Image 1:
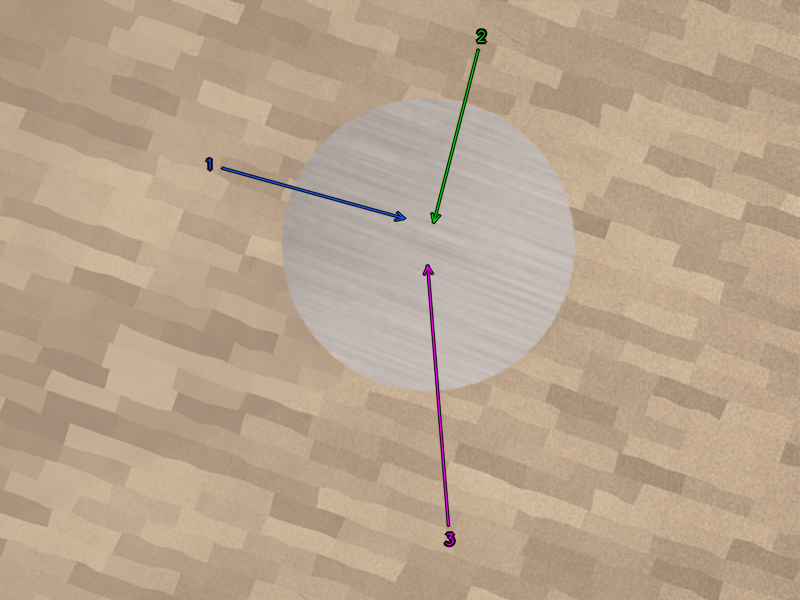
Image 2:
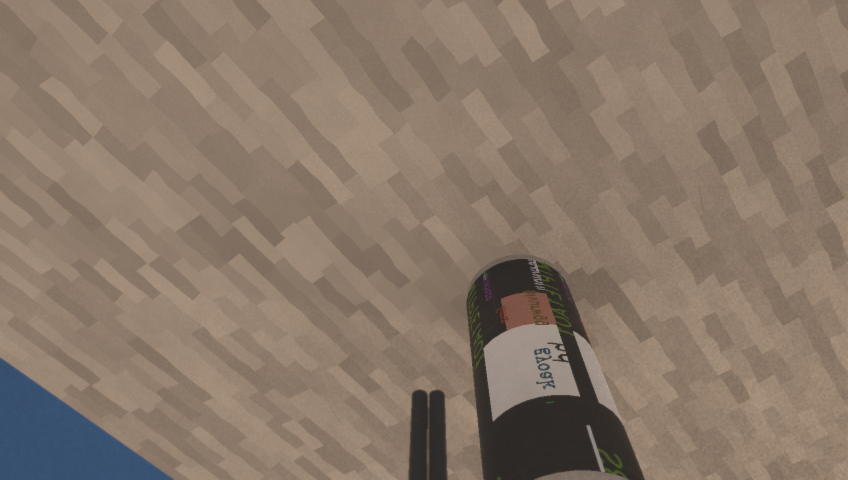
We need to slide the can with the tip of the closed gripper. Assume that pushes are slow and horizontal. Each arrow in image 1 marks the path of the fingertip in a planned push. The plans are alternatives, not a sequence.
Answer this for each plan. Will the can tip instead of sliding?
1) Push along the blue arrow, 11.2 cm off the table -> Yes
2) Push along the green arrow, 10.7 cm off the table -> Yes
